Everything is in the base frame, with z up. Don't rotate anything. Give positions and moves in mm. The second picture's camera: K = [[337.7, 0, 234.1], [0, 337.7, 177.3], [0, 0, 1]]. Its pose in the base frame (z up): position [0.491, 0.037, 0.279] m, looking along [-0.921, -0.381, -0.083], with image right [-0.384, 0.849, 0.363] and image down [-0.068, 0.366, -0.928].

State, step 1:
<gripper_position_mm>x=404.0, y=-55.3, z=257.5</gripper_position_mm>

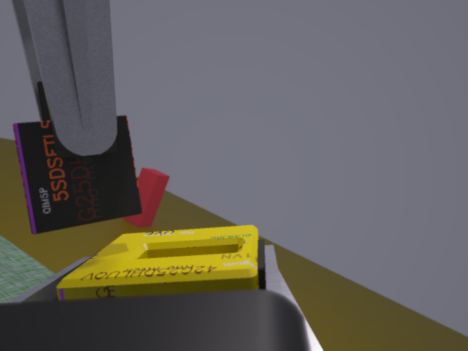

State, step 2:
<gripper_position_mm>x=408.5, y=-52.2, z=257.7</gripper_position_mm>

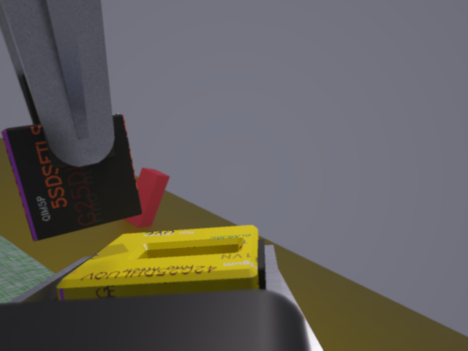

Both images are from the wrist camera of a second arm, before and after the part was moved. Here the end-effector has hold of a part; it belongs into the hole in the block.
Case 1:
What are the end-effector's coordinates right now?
x=408.5, y=-52.2, z=257.7

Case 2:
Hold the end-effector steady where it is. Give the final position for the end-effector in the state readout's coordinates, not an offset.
x=408.5, y=-52.2, z=257.7
